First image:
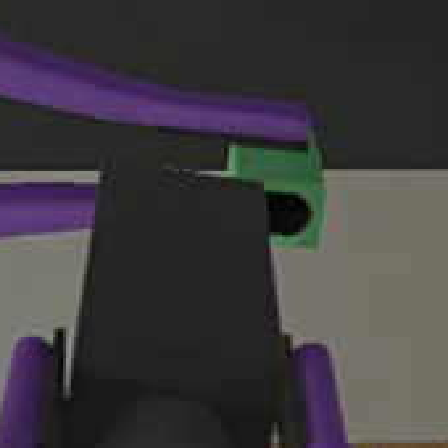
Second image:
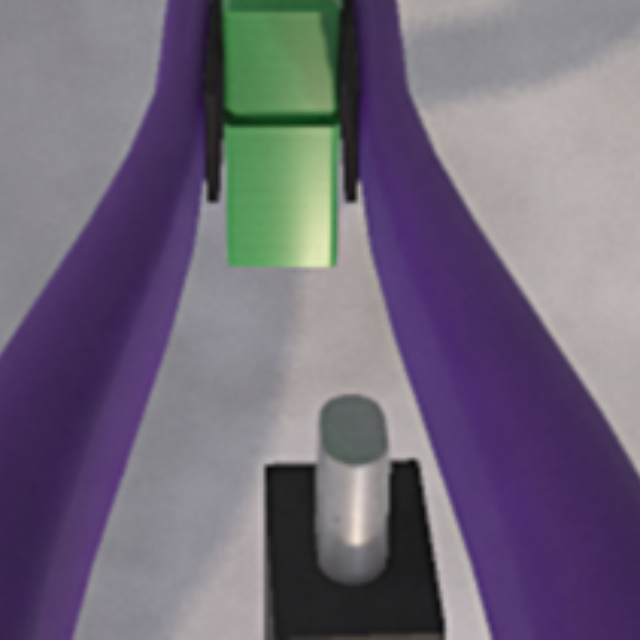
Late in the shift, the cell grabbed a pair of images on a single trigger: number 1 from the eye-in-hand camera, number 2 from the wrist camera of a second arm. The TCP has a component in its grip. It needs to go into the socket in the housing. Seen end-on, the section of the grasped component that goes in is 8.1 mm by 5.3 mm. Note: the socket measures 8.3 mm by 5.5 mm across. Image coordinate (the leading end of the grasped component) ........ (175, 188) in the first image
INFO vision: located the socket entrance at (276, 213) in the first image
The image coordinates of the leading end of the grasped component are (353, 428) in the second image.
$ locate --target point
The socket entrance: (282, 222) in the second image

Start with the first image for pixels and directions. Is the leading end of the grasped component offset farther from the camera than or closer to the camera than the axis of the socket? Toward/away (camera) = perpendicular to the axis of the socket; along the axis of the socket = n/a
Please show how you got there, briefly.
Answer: The first image: tip at (175, 188), socket at (276, 213)
The second image: tip at (353, 428), socket at (282, 222)
Let g be the gap along the axis, d the offset away from the first image's camera, and s the offset to the right in the first image
s ≈ -12.3 mm
In the first image it looks -4.3 mm out along the axis: 0.35 g + 0.93 d + 0.08 s = -4.3
In the second image it looks 15.4 mm out along the axis: 0.81 g - 0.08 d - 0.58 s = 15.4
Solving: g = 9.5 mm, d = -7.1 mm
So: Closer
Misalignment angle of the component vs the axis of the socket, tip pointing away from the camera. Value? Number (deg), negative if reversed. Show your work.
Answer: If it were straight, the component would be seen about 20° from end-on
It's seen about 20° from end-on
Its back end leans 20 - 20 = 0°
So: 0
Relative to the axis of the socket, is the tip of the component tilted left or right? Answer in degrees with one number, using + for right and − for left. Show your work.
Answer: Tip at (175, 188)
50 mm back along its center line: (171, 377)
If it were straight, that would be at (165, 375)
The difference has a component of 6.2 px right
At about 11.1 px/mm, that's 6.2 / 11.1 = 0.6 mm
Its back end leans asin(0.6 / 50) = 1° that way, so its tip points left
So: -1
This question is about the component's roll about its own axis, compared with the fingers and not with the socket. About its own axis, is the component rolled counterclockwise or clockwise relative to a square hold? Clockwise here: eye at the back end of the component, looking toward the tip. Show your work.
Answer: Across its tip, its midline runs from (143, 184) to (207, 193)
Square in the fingers, that would run from (143, 188) to (207, 189)
So it's rolled about 7° clockwise
So: Clockwise
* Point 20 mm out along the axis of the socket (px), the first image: (283, 275)
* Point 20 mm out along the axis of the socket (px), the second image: (282, 418)
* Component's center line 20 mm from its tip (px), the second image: (348, 620)
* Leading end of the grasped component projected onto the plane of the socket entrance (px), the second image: (355, 328)
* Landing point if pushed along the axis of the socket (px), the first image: (176, 163)
